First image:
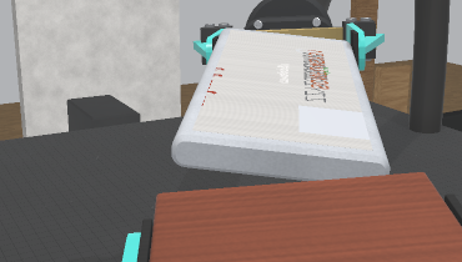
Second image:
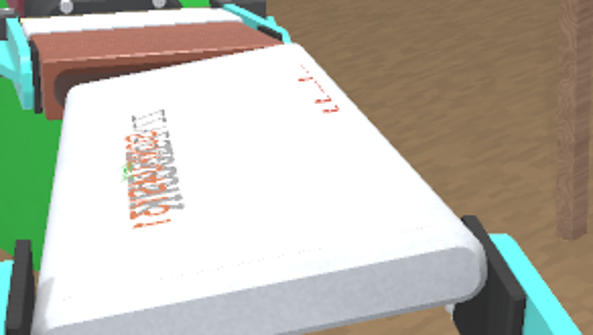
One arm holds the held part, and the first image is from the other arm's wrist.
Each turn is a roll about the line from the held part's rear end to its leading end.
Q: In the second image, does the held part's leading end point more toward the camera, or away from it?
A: Away
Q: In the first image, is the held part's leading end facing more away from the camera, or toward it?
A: Toward
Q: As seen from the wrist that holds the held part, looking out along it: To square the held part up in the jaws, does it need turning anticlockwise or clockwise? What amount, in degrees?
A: 9° clockwise
